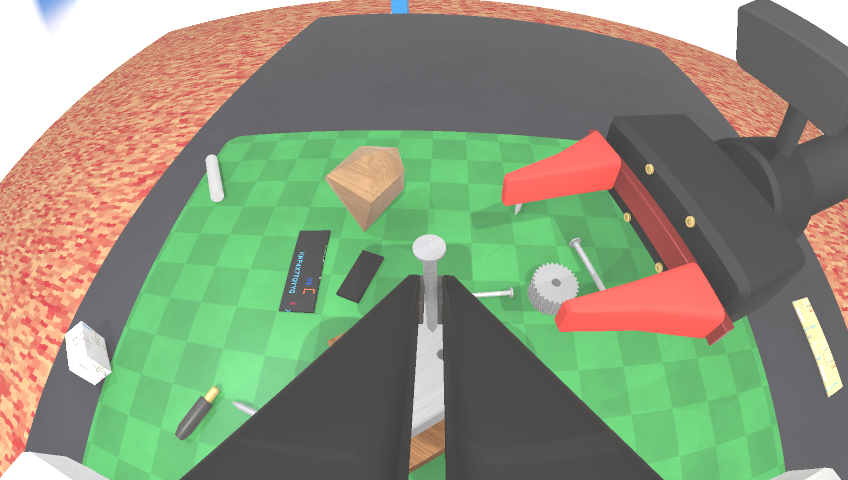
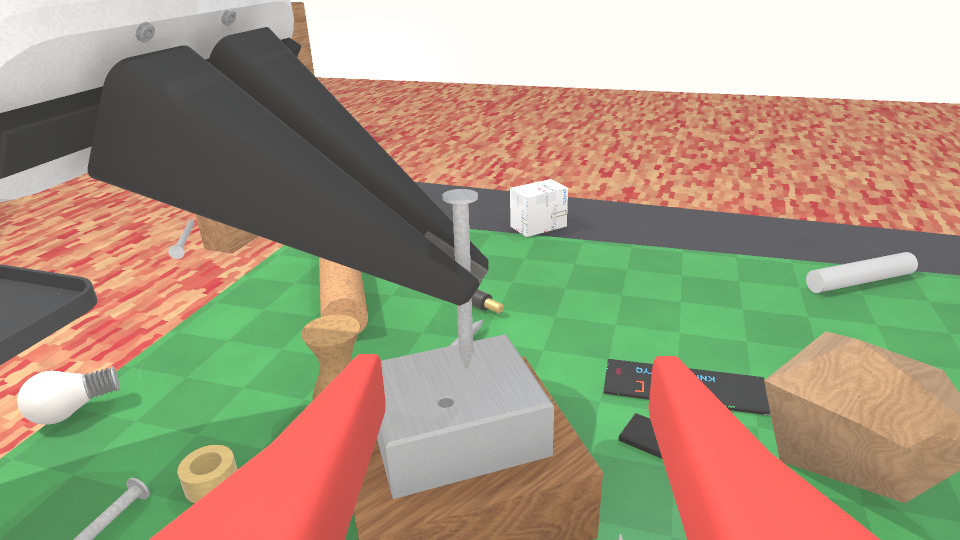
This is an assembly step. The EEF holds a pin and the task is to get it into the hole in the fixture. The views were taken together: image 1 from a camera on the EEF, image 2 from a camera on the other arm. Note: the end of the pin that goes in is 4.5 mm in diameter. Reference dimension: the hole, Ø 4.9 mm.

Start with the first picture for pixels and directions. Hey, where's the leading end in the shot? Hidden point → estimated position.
(432, 331)
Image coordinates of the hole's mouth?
(442, 353)
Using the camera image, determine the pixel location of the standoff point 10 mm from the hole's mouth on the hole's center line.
(443, 345)
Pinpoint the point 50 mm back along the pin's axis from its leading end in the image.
(429, 263)
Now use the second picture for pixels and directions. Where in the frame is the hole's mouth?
(445, 401)
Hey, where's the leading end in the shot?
(466, 369)
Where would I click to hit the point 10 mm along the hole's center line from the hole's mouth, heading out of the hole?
(444, 376)
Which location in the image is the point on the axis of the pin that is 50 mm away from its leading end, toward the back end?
(461, 221)
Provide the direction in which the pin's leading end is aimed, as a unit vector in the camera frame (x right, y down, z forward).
[0.02, 0.90, 0.44]
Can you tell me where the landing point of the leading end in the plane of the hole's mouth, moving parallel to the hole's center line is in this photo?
(468, 395)
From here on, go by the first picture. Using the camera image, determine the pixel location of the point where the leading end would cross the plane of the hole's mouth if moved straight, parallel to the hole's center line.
(432, 341)
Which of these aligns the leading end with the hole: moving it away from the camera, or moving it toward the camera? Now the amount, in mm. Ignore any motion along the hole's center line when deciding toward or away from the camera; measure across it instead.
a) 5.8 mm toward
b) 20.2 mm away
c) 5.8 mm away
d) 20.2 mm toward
a
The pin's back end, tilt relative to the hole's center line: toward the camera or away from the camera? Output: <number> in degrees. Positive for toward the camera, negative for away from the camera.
0
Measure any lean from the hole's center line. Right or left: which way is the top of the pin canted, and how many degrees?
Left, 2 degrees
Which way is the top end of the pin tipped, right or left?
It's tipped left.
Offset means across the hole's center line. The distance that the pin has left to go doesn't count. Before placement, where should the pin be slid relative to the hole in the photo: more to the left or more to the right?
It should be slid more to the right.
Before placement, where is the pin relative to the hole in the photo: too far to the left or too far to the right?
It's too far to the left.
